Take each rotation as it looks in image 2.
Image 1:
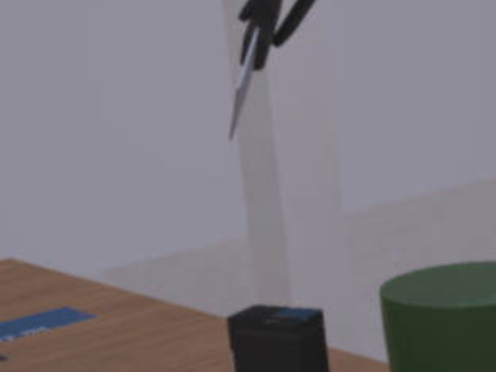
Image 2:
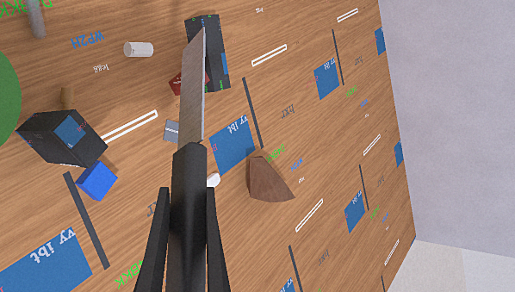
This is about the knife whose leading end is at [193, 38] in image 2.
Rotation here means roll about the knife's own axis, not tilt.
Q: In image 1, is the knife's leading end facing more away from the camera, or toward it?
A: toward
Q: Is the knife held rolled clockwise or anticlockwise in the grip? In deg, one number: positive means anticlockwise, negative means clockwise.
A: -30
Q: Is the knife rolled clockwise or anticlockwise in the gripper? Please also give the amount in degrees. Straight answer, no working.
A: 30 degrees clockwise
